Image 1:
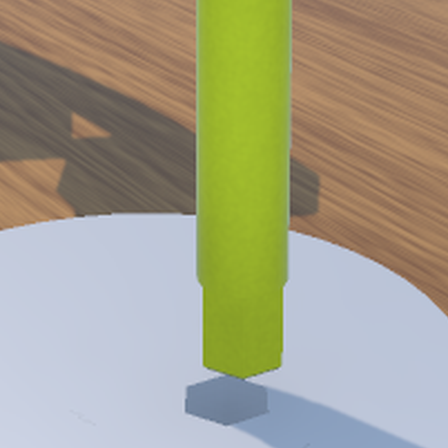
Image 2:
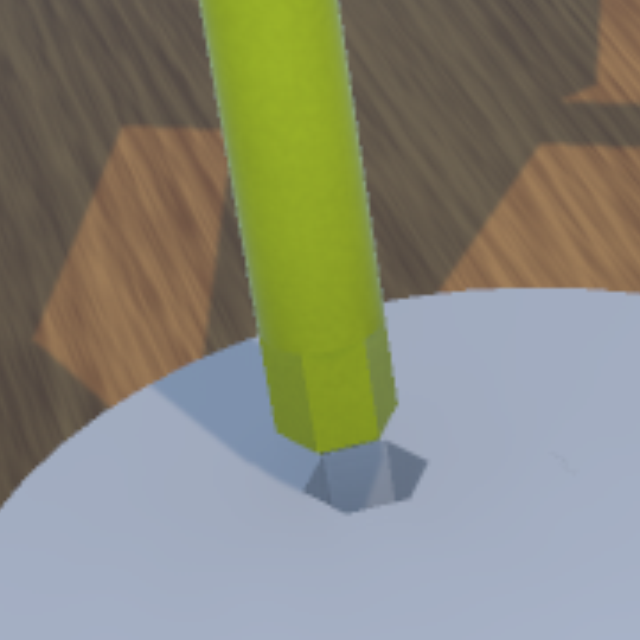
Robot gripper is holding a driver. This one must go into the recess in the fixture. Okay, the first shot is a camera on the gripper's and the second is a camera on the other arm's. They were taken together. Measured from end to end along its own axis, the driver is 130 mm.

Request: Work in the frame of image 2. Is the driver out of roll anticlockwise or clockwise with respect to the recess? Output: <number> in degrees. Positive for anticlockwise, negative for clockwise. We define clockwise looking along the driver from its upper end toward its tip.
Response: 0

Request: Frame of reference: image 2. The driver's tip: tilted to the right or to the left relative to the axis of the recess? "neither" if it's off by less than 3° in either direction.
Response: neither
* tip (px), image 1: [241, 358]
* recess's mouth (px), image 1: [226, 399]
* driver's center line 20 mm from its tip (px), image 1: [243, 189]
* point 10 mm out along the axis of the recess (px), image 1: [226, 317]
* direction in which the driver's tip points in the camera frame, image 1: [0.00, 0.97, 0.25]
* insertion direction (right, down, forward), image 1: [0.00, 0.97, 0.25]
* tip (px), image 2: [338, 424]
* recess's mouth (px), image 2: [366, 476]
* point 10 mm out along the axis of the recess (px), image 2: [349, 373]
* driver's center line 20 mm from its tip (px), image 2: [303, 209]
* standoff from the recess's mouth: 5 mm
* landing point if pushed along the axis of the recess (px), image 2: [346, 474]
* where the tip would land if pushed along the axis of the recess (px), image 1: [241, 399]
